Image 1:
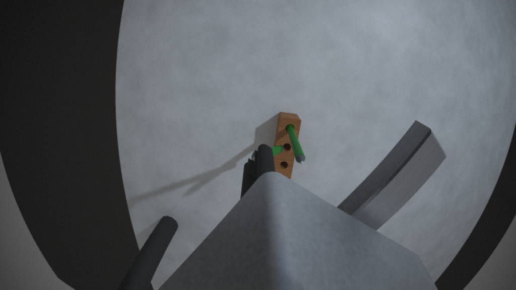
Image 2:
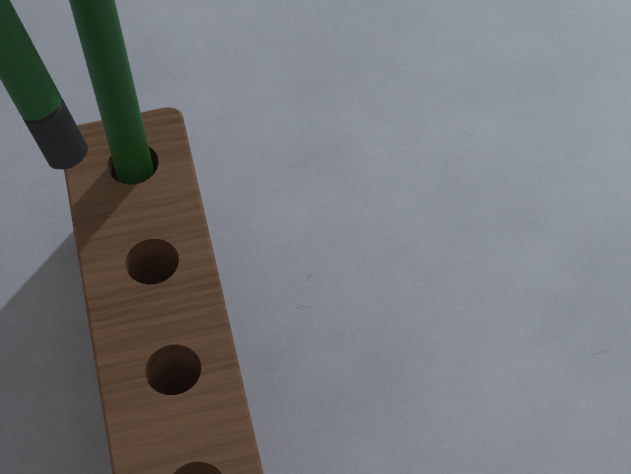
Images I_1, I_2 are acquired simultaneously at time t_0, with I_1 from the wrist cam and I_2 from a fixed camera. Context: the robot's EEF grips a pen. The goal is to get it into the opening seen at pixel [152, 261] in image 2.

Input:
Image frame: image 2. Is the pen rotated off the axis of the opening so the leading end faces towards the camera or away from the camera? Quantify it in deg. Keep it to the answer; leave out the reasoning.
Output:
towards, 17°

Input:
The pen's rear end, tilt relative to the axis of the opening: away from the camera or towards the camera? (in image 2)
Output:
away

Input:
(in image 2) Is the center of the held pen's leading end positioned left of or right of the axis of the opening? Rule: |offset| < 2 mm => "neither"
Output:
left

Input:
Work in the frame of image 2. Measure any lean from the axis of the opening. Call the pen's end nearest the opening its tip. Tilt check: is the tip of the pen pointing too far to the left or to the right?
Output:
right

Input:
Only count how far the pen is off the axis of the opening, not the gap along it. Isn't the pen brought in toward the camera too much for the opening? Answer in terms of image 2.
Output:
No

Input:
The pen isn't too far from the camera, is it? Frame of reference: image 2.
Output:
Yes, it is.
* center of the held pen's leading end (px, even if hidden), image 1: (280, 148)
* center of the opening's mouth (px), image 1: (286, 147)
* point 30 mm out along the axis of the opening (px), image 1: (288, 154)
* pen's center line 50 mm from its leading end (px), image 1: (275, 150)
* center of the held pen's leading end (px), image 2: (69, 157)
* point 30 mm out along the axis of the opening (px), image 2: (133, 188)
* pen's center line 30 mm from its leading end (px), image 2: (9, 48)
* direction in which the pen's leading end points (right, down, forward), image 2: [0.27, 0.68, 0.68]
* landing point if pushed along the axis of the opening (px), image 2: (96, 241)
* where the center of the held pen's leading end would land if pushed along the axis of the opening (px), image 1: (279, 140)

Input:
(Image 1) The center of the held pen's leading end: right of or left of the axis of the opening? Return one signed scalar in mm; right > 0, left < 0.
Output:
-8.6

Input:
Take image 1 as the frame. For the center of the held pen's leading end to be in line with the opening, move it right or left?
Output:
right

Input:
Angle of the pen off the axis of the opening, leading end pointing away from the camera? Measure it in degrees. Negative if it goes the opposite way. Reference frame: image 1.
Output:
18

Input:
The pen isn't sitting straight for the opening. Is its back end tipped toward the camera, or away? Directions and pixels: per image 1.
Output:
Toward
